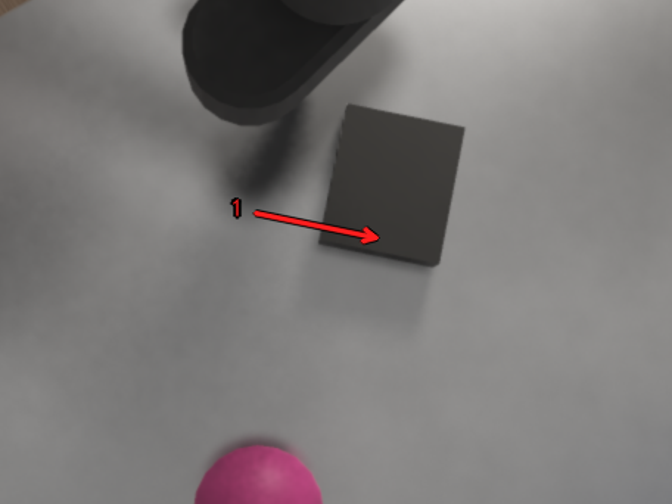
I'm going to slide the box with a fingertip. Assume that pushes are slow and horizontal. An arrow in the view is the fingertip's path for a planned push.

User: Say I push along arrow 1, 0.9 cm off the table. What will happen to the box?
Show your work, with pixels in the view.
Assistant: The push goes from [256, 213] to [375, 237].
In the view, it goes mostly right.
The center of mass is at [390, 186].
The push's line passes below the center of mass.
Pushing right, below the center of mass, turns it counterclockwise.
Answer: It slides, and turns counterclockwise by about 30° (seen from above).
